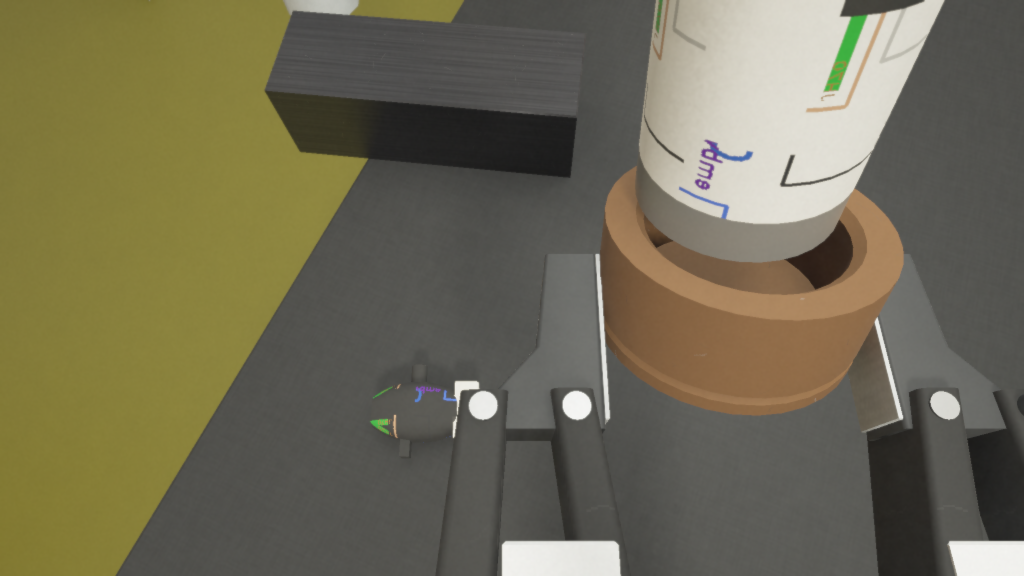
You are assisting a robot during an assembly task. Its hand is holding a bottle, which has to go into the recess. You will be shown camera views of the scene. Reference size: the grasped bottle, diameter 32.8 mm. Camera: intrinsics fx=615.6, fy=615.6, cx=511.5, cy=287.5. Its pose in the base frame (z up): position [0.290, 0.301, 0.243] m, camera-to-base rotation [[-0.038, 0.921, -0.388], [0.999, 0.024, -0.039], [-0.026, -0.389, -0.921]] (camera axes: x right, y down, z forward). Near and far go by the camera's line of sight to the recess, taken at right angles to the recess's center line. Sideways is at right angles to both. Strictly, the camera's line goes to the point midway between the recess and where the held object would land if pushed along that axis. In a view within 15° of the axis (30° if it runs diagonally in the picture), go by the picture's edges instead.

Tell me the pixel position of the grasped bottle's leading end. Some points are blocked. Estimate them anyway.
[732, 198]

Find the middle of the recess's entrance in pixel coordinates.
[747, 220]

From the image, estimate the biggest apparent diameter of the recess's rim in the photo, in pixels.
214 px

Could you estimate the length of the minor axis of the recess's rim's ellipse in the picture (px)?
114 px

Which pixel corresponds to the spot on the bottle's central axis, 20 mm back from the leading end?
[761, 94]

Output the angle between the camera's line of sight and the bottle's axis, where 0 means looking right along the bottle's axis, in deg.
50 degrees

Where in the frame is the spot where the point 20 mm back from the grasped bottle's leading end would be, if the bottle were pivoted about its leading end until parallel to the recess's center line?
[763, 84]

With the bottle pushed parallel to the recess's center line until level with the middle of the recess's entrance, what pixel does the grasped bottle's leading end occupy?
[728, 211]

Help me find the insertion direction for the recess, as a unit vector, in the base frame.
[0.42, 0.00, -0.91]

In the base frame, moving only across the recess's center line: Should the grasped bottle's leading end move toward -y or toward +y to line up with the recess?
+y

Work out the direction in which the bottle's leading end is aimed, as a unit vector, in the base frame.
[0.29, 0.05, -0.96]

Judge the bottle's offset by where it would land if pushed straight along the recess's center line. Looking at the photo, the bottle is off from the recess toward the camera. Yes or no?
No

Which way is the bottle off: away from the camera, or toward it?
away

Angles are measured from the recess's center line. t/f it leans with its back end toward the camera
true

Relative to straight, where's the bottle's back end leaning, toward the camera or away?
It's leaning toward the camera.

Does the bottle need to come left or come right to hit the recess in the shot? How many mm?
Right, 3.3 mm
